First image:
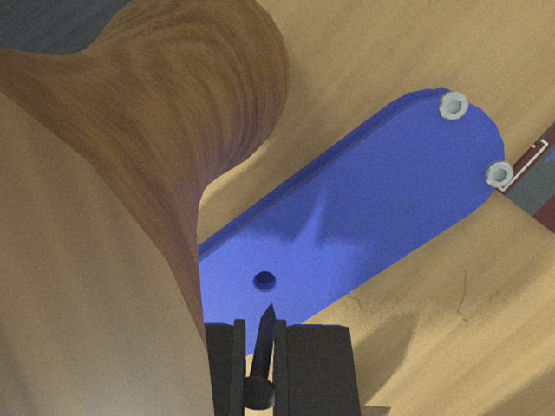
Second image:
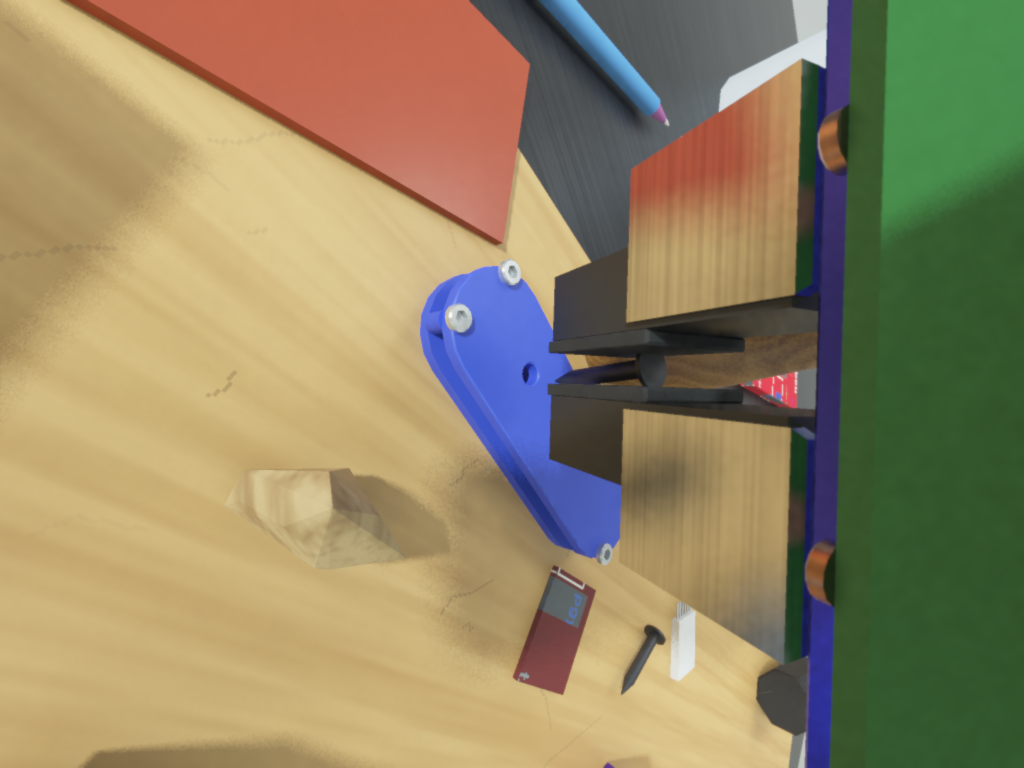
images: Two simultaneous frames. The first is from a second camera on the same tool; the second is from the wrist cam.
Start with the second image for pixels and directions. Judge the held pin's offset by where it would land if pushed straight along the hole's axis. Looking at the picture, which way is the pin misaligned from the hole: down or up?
Down
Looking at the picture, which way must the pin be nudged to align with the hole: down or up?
Up
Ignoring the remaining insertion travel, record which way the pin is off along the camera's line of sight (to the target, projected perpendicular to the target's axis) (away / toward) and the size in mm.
Toward, 1.0 mm
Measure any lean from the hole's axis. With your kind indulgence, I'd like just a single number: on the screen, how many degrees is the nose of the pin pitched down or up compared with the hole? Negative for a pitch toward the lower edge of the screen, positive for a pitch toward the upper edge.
-5°
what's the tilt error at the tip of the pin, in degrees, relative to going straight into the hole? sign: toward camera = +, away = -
-7°
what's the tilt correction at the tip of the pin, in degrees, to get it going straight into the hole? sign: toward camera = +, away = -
+7°
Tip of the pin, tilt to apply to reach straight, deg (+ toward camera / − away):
7°
